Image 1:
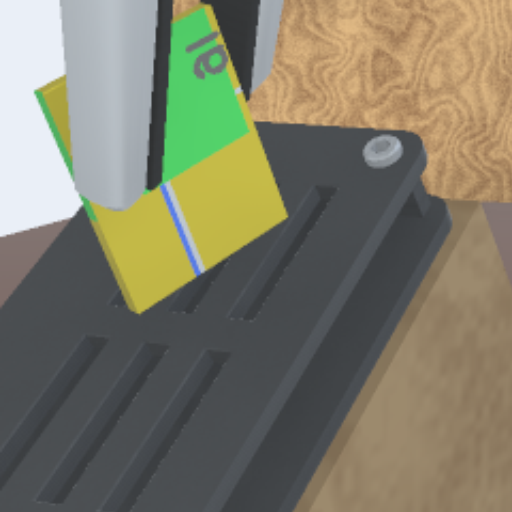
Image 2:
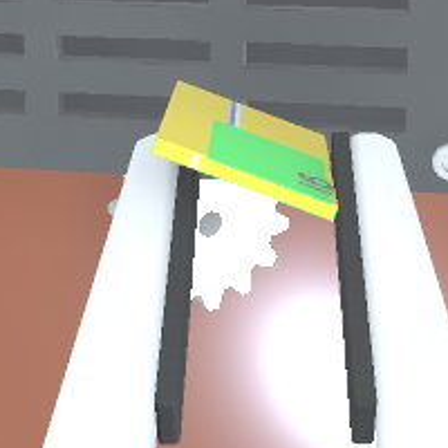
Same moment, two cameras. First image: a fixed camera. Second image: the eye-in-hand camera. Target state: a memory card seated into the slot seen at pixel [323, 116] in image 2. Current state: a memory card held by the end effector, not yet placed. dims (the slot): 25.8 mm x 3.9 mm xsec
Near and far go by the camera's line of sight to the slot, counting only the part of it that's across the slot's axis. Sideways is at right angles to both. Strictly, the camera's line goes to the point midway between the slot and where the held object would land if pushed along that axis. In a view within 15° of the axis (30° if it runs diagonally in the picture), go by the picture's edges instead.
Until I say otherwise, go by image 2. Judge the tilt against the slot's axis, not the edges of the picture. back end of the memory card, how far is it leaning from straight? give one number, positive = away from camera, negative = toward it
-7°
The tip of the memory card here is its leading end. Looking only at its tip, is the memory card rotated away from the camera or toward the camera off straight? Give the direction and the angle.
Away from the camera, 7°
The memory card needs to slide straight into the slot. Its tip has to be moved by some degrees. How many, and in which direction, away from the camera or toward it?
7 degrees, toward the camera.
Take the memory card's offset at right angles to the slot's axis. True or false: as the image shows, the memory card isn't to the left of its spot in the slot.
False
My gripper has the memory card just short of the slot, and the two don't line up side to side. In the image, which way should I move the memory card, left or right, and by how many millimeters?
Right, 10.6 mm
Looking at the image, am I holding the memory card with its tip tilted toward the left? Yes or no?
Yes
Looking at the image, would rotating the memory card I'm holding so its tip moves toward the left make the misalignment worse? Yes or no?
Yes
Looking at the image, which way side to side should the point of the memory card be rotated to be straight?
Right
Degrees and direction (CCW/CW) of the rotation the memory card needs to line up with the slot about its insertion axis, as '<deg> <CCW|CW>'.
21 CCW
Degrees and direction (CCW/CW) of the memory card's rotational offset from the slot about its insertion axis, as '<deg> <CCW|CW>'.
21 CW
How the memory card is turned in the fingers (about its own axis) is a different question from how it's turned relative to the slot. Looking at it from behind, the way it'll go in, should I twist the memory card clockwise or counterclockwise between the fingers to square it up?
counterclockwise
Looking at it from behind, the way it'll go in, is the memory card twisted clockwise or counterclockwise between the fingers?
clockwise
